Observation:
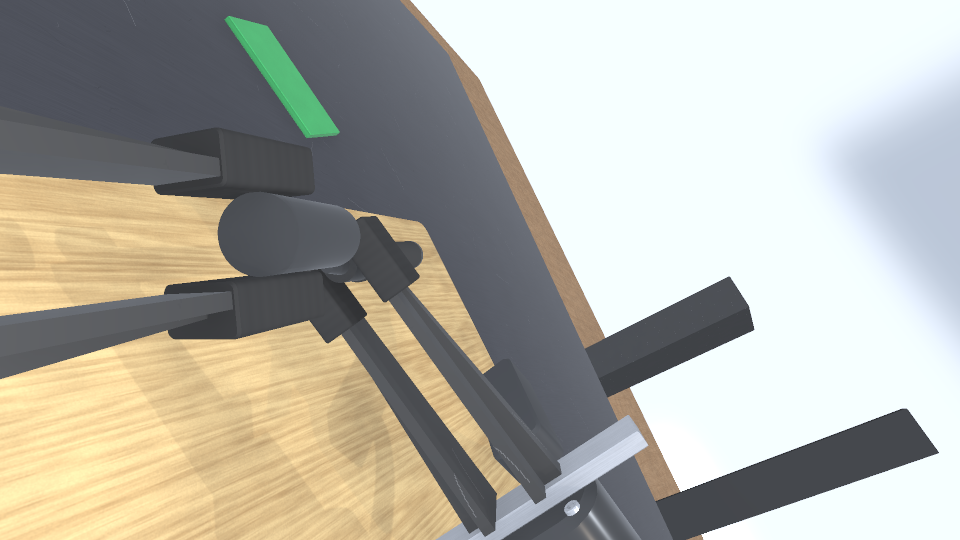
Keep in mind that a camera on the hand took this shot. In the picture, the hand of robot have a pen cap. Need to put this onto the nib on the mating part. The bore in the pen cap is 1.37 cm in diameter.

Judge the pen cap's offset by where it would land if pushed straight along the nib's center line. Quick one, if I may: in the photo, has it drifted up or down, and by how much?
Up, 8.8 mm
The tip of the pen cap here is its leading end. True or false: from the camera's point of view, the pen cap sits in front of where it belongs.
True
